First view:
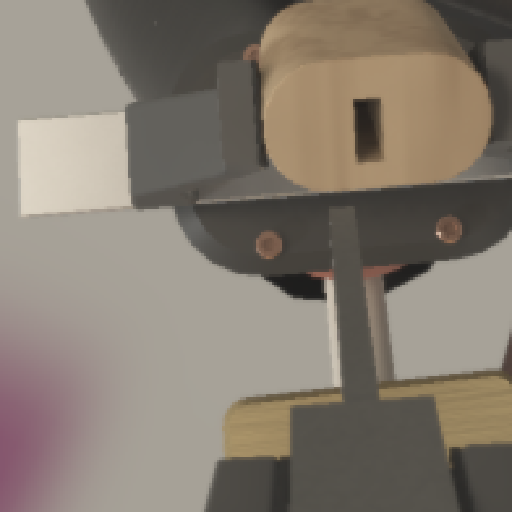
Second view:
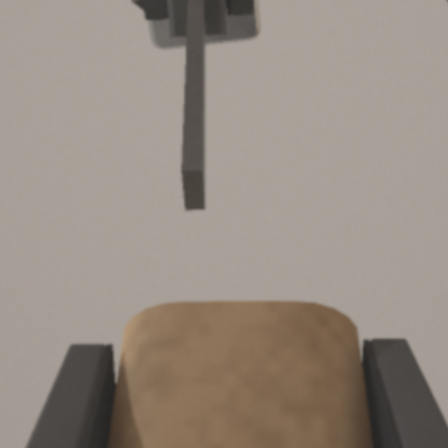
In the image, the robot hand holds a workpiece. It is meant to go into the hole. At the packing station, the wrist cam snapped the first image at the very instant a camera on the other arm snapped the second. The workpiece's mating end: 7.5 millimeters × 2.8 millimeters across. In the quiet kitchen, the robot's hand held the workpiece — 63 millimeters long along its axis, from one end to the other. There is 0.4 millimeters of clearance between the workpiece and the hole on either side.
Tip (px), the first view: [343, 239]
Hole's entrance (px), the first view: [368, 130]
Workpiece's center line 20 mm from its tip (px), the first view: [351, 320]
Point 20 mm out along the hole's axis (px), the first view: [388, 192]
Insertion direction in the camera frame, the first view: [-0.09, -0.22, 0.97]
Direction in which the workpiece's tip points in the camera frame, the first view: [-0.04, -0.17, 0.98]
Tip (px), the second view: [193, 190]
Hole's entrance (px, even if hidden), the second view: [229, 336]
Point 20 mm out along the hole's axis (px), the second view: [231, 206]
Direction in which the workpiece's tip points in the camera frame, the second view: [0.02, 0.60, -0.80]
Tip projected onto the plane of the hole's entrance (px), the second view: [185, 308]
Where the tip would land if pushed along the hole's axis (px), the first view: [331, 180]
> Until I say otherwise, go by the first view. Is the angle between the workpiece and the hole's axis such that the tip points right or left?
Right
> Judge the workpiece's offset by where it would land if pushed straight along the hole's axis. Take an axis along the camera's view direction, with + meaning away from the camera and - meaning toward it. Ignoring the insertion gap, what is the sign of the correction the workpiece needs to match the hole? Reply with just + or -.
-
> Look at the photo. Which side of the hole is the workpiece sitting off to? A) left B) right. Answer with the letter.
A
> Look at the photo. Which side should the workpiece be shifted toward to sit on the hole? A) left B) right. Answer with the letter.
B
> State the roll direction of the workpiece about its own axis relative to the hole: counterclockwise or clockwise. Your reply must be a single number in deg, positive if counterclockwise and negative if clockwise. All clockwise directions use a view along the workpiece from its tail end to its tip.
0
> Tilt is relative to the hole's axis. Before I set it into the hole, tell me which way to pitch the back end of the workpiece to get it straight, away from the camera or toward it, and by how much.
Away from the camera by 3°
